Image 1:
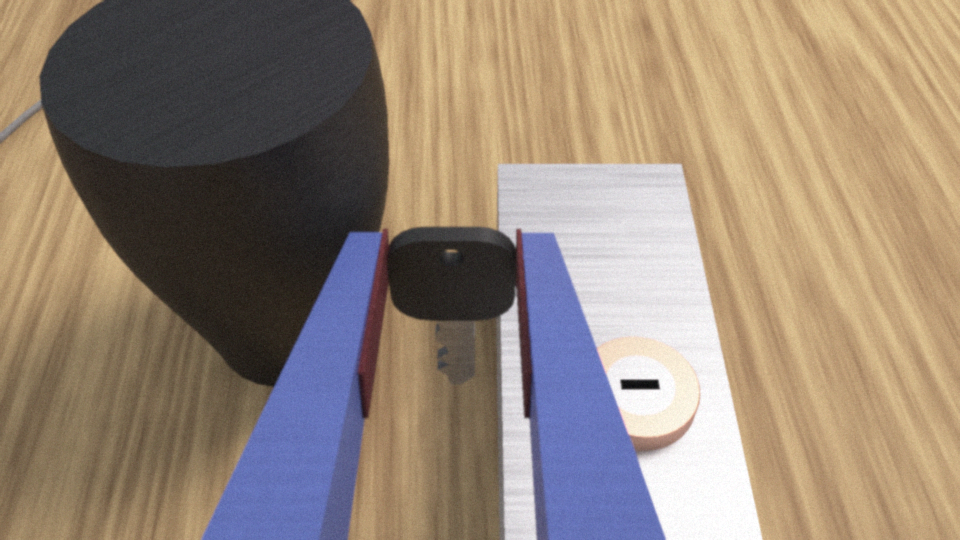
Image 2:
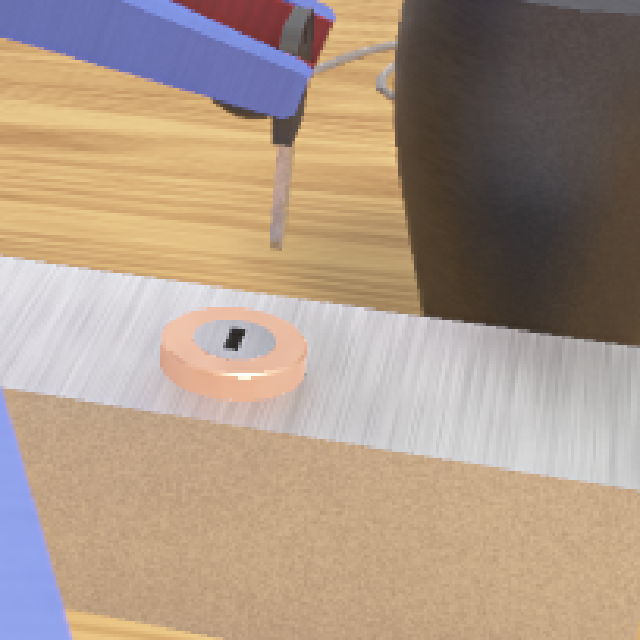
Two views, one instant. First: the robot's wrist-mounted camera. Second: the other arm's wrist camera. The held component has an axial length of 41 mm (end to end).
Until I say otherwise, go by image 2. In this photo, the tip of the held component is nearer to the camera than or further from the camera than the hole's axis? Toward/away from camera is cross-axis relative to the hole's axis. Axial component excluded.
further
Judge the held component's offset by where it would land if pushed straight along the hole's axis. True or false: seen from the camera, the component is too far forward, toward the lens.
False
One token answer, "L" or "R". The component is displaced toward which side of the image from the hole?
R
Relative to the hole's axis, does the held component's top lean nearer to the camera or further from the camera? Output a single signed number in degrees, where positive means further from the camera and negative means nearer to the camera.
0
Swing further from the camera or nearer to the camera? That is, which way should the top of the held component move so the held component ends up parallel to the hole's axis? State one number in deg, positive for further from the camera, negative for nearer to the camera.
0
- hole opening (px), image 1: [640, 384]
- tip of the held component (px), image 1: [456, 379]
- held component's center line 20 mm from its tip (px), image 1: [454, 316]
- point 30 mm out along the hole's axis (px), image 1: [666, 285]
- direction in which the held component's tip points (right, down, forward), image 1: [0.00, 0.64, 0.77]
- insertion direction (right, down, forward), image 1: [0.00, 0.64, 0.77]
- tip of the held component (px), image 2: [277, 247]
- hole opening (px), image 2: [234, 339]
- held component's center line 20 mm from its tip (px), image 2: [287, 139]
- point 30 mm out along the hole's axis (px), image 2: [249, 163]
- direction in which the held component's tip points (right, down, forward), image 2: [0.01, 0.88, 0.47]
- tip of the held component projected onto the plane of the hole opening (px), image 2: [276, 248]
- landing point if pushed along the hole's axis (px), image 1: [456, 380]
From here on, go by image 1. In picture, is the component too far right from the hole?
No
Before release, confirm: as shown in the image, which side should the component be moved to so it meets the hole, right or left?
Right
